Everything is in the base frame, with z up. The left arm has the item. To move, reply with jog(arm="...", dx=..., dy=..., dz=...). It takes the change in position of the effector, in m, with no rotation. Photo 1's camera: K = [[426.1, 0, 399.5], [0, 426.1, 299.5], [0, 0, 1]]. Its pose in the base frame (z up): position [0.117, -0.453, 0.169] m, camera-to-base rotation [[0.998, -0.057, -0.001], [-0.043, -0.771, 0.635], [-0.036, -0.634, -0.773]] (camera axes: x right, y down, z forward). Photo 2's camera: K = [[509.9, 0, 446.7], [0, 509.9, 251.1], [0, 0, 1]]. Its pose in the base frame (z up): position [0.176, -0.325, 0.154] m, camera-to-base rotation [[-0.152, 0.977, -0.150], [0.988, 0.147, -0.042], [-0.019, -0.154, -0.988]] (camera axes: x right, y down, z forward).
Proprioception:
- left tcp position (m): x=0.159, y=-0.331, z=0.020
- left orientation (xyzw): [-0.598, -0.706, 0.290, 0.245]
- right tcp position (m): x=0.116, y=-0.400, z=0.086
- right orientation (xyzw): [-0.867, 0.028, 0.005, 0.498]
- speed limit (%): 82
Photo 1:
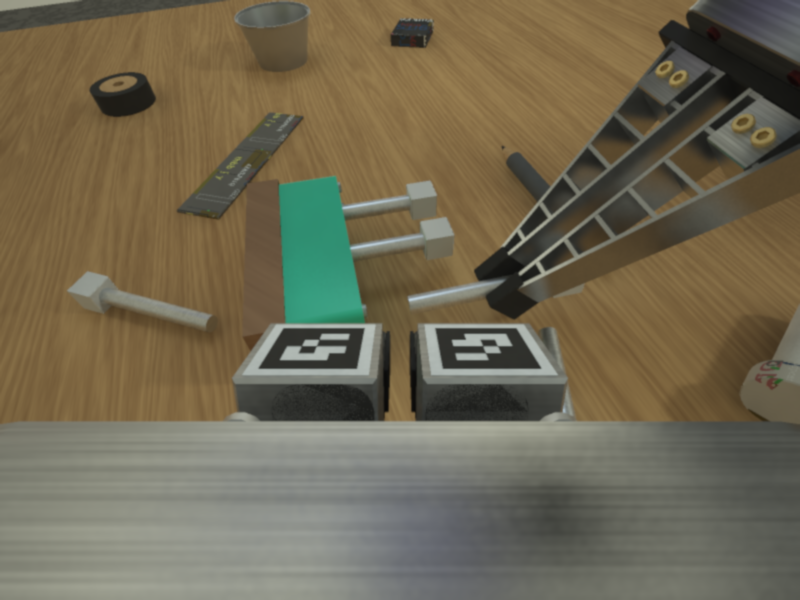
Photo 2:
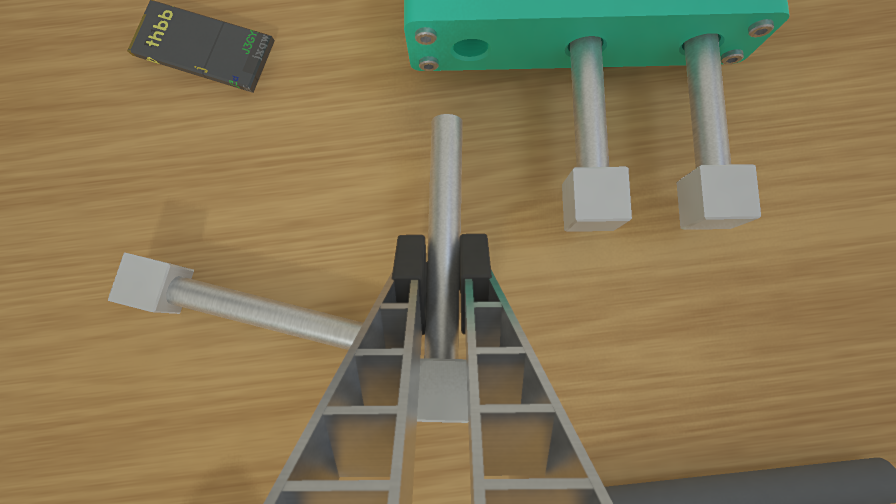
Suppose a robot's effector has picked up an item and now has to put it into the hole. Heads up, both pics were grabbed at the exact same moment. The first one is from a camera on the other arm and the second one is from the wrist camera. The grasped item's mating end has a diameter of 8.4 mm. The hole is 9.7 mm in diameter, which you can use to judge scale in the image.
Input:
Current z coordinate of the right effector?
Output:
0.086 m
